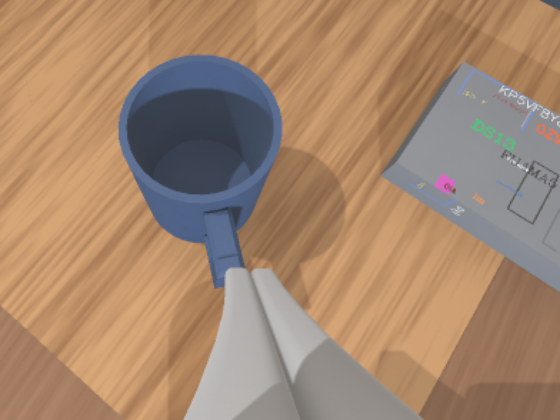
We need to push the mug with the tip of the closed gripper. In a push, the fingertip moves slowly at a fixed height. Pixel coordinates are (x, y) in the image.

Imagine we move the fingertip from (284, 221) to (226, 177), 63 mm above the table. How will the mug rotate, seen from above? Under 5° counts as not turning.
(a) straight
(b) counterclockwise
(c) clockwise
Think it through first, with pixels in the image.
In the image, it goes mostly left.
The center of mass is at (203, 177). Projected to the push's height, it's at (203, 159).
The push's line passes through the center of mass.
Pushing left, through the center of mass, slides it with almost no turn.
Answer: a
